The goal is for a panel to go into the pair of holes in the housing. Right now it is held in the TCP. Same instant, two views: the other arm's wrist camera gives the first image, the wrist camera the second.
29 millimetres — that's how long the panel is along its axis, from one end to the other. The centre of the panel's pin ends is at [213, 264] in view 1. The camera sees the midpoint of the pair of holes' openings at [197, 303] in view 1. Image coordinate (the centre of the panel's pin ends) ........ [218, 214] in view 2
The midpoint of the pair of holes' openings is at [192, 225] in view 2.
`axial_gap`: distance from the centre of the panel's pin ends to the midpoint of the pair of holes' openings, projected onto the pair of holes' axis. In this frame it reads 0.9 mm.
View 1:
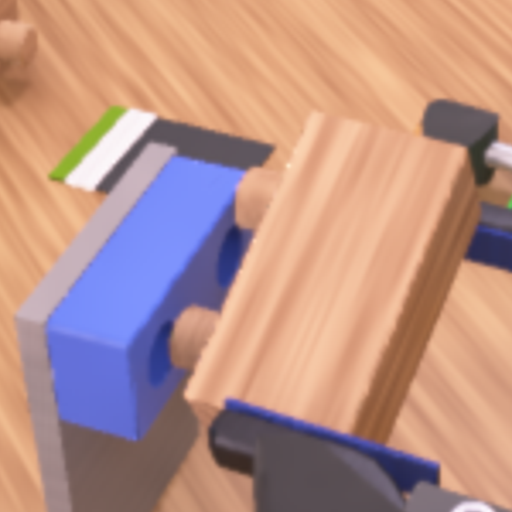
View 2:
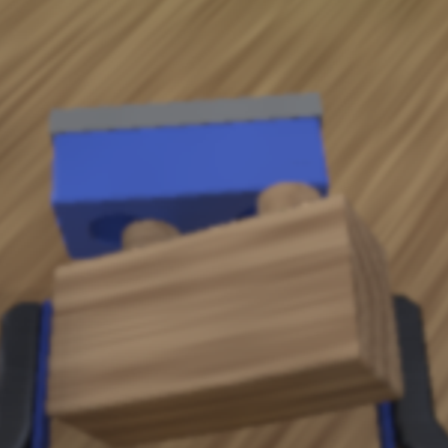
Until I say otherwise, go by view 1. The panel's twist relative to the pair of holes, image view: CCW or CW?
CCW

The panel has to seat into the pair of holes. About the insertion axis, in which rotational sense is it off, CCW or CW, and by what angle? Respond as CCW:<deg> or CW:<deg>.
CCW:25

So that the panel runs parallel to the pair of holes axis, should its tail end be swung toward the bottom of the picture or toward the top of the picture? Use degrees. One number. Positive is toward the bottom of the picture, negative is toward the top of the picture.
-2

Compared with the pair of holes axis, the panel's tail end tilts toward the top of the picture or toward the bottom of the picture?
Down

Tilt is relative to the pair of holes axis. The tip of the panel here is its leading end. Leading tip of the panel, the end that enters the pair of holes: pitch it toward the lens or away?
Toward the lens

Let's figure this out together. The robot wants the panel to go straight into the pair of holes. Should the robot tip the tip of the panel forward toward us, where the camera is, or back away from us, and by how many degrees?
Forward toward us, 2 degrees.

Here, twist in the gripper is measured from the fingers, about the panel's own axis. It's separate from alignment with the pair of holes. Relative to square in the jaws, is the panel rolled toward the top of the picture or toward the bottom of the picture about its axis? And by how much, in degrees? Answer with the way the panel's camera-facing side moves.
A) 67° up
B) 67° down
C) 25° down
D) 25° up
C

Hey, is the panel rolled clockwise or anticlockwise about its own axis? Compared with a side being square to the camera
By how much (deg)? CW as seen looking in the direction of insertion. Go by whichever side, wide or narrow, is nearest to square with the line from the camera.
22° clockwise
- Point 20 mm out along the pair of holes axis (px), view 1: [337, 338]
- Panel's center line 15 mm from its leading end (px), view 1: [315, 293]
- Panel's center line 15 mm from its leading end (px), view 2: [219, 310]
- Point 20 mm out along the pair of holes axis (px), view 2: [201, 352]
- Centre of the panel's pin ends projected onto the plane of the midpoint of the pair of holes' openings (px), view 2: [217, 209]
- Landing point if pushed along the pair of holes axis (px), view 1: [207, 263]

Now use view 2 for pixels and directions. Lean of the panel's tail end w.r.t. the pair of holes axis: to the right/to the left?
Left

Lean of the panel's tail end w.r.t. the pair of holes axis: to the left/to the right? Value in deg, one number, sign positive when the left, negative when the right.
3
